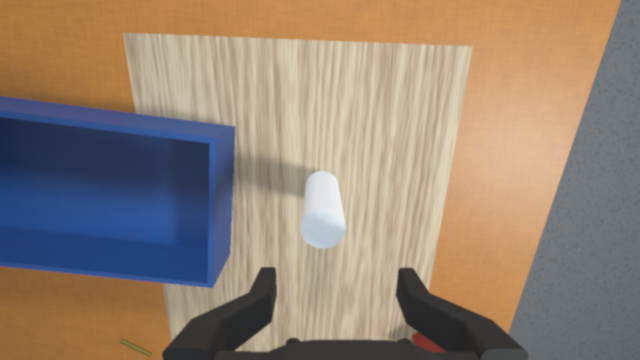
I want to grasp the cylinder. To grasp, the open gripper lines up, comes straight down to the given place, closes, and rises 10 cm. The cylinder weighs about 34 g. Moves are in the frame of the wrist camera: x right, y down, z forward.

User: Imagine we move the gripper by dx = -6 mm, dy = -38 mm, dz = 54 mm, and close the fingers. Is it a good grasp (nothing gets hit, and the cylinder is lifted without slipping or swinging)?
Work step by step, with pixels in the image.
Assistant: Open fingertips: [278, 199] and [367, 200]
Their height above the table: 39 mm
Way in: clear.
The fingers overlap it by 33 mm from their tips.
Width at the pads: 25 mm
Once gripped, the pads press on it head-on.
Weight: about 34 g
Center of mass: [322, 204], 6 mm horizontally from the middle of where it's gripped
The pads can hold that.
Answer: Yes.

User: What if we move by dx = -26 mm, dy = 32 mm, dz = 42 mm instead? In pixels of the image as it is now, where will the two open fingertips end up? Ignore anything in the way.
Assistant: [245, 310] and [339, 310]

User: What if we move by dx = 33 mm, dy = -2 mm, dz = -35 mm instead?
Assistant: [351, 307] and [507, 308]

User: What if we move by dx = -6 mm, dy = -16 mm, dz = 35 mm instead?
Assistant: [275, 237] and [372, 237]
